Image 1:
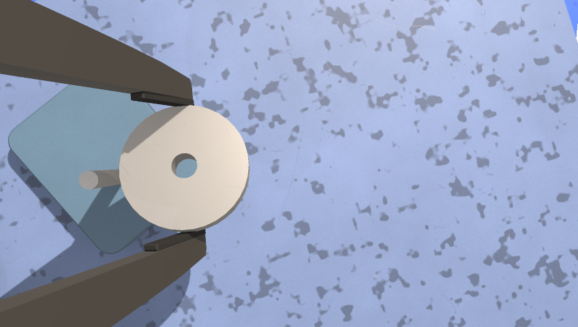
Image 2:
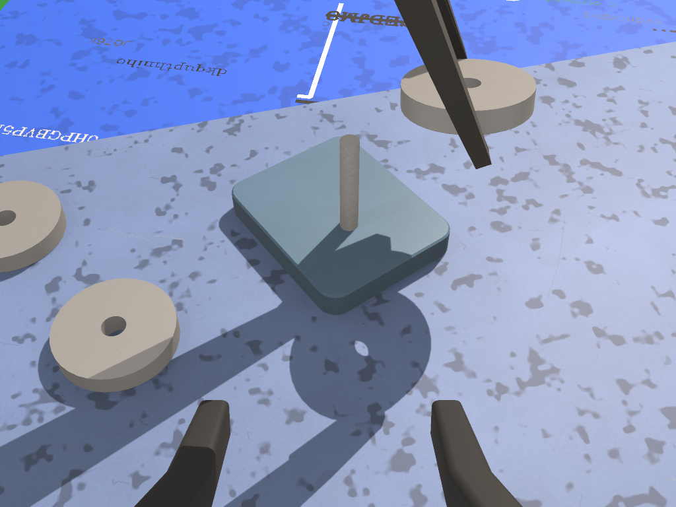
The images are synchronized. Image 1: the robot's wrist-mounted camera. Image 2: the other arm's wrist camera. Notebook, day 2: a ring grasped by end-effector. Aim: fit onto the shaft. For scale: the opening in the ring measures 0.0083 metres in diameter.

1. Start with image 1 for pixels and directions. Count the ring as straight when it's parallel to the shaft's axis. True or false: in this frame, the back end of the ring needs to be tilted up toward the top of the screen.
False
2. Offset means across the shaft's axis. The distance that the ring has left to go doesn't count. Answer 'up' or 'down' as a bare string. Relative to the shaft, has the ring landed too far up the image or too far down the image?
up
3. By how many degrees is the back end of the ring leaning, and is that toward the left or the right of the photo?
3°, toward the left.
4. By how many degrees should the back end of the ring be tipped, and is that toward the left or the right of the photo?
3°, toward the right.
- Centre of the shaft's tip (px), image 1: (88, 180)
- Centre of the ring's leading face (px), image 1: (188, 170)
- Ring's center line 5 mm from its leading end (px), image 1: (185, 167)
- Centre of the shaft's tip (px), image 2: (349, 140)
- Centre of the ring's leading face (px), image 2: (466, 106)
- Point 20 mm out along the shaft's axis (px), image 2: (349, 90)
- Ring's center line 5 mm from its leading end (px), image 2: (467, 91)
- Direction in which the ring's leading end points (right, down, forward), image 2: [0.04, 0.82, 0.57]
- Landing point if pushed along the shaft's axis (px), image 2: (461, 138)
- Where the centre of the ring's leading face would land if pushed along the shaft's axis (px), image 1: (192, 170)
